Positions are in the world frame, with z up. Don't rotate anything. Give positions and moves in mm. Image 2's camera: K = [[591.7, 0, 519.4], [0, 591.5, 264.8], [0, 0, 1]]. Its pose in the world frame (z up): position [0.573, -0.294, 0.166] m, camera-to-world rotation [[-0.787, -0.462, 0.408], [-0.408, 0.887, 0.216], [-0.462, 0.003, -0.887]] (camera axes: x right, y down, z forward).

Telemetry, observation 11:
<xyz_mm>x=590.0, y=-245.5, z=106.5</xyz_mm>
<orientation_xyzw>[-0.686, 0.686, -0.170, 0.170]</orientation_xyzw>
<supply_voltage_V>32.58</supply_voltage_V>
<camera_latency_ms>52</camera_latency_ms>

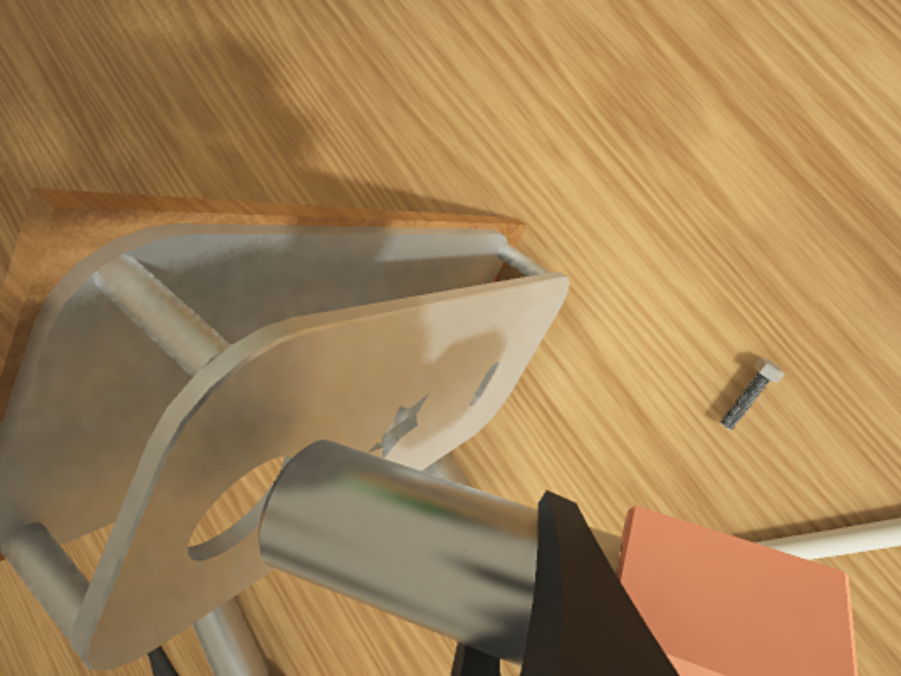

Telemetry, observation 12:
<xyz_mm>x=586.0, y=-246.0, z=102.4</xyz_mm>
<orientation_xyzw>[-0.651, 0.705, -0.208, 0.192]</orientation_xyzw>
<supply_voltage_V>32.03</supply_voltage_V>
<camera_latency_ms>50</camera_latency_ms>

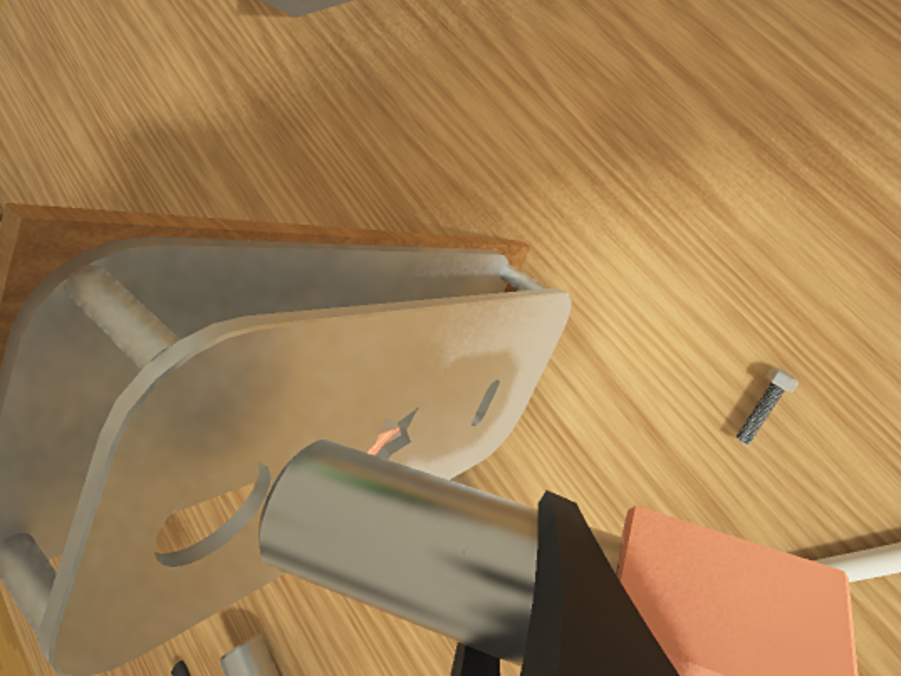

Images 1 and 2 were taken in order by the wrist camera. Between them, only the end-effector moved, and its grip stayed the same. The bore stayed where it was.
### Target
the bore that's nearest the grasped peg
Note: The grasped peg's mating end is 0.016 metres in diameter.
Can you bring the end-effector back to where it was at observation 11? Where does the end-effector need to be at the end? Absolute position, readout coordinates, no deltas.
x=590.0, y=-245.5, z=106.5
